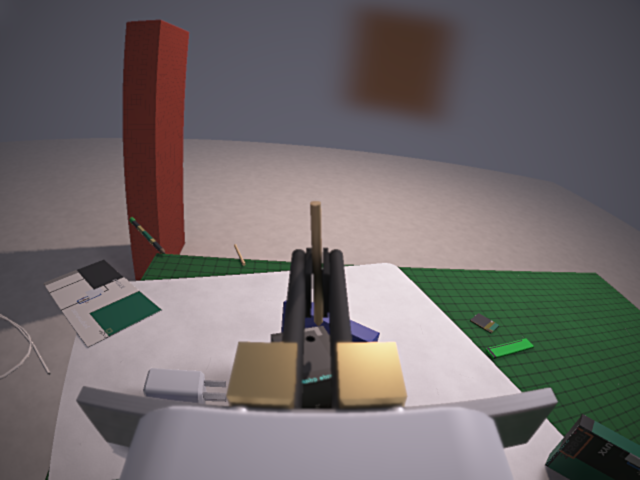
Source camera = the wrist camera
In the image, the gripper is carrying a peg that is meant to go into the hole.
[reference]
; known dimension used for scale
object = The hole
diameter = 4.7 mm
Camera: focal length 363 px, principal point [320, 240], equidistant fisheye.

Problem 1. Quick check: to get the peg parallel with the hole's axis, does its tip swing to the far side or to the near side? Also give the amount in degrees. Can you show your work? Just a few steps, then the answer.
If it were straight, the peg would be seen about 52° from end-on
It's seen about 47° from end-on
Its top leans 52 - 47 = 5° to the near side, so its tip points to the far side
Answer: near side, 5°

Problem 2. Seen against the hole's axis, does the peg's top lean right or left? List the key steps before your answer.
Tip at [318, 324]
50 mm back along its center line: [316, 224]
If it were straight, that would be at [333, 220]
The difference has a component of 16.7 px left
At about 2.69 px/mm, that's 16.7 / 2.69 = 6.2 mm
Its top leans asin(6.2 / 50) = 7° that way, so its tip points right
Answer: left

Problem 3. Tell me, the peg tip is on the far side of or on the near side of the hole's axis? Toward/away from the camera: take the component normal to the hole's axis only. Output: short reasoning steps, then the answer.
Tip at [318, 324], hole at [310, 338]
Gap along the axis ≈ 10.7 mm
Pushed straight in, it lands at [315, 342]
Its miss has a component of 2.7 px to the near side
Scale that way ≈ 1.4 px/mm
Offset = 2.7 / 1.4 = 1.9 mm
Answer: near side

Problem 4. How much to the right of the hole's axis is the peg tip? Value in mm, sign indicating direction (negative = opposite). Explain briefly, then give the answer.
Tip at [318, 324], hole at [310, 338]
Gap along the axis ≈ 10.7 mm
Pushed straight in, it lands at [315, 342]
Its miss has a component of 6.0 px right
Scale that way ≈ 2.16 px/mm
Offset = 6.0 / 2.16 = 2.8 mm
Answer: 2.8
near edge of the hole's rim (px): [309, 342]
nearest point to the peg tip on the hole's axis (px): [312, 321]
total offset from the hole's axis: 3.4 mm
